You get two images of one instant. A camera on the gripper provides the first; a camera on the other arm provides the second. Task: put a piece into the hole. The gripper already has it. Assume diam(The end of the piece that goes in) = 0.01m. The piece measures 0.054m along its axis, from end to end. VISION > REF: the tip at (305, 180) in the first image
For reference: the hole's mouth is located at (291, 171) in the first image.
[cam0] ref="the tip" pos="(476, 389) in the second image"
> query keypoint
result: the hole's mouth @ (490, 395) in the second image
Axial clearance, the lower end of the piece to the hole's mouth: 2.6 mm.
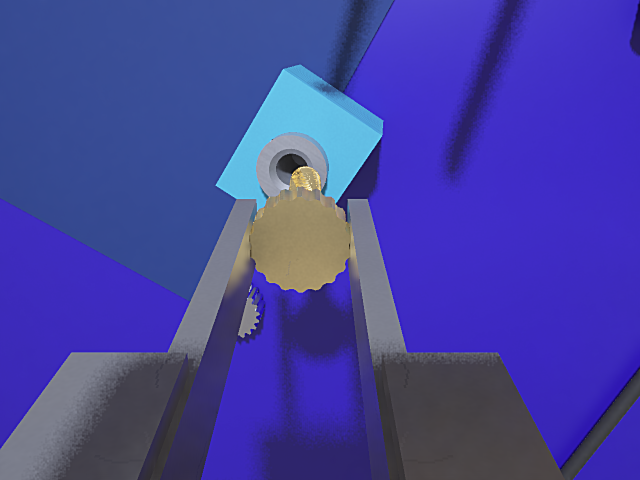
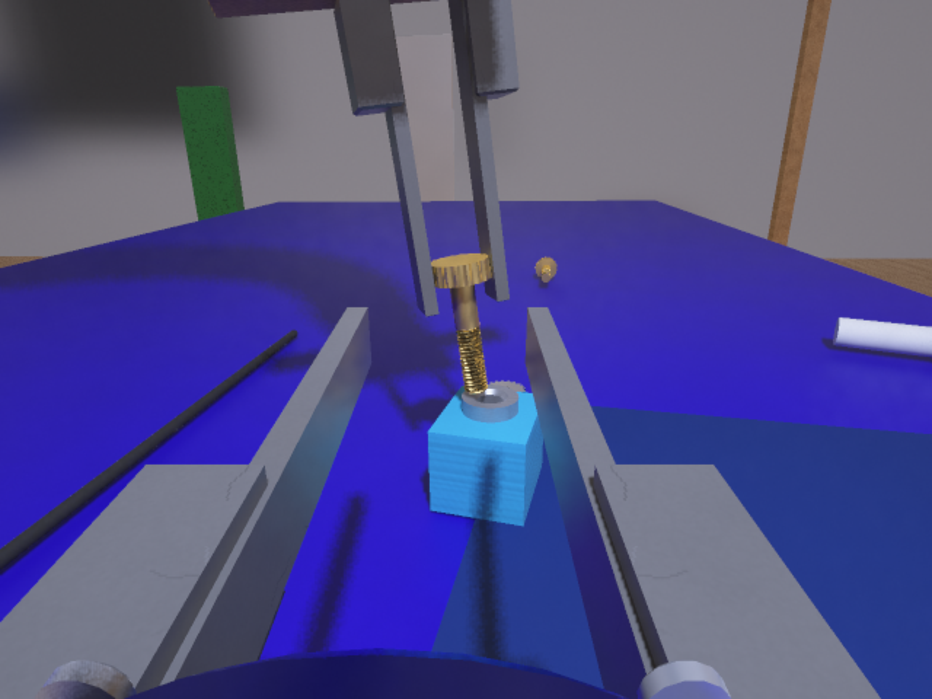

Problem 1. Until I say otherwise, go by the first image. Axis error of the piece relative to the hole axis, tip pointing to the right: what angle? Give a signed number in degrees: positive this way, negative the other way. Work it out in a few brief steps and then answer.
Tip at (305, 180)
50 mm back along its center line: (300, 239)
If it were straight, that would be at (275, 231)
The difference has a component of 24.5 px to the right
At about 4.15 px/mm, that's 24.5 / 4.15 = 5.9 mm
Its rear end leans asin(5.9 / 50) = 7° that way, so its tip points to the left
Answer: -7

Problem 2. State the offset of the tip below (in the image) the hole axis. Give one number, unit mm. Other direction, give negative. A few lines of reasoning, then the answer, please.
Tip at (305, 180), hole at (291, 171)
Gap along the axis ≈ 2.6 mm
Pushed straight in, it lands at (306, 178)
Its miss has a component of 7.3 px toward the bottom of the picture
Scale that way ≈ 3.0 px/mm
Offset = 7.3 / 3.0 = 2.4 mm
Answer: 2.4

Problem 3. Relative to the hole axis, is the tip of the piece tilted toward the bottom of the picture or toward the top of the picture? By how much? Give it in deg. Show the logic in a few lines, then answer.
Tip at (305, 180)
50 mm back along its center line: (300, 239)
If it were straight, that would be at (275, 231)
The difference has a component of 8.2 px toward the bottom of the picture
At about 3.96 px/mm, that's 8.2 / 3.96 = 2.1 mm
Its rear end leans asin(2.1 / 50) = 2° that way, so its tip points toward the top of the picture
Answer: 2° up
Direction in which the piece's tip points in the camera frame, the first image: [0.00, -0.38, 0.92]
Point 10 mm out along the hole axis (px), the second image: (490, 373)
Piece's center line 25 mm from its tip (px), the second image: (468, 331)
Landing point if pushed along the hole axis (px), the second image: (476, 395)

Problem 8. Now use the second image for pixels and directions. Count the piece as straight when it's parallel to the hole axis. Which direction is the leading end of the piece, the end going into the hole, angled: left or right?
right
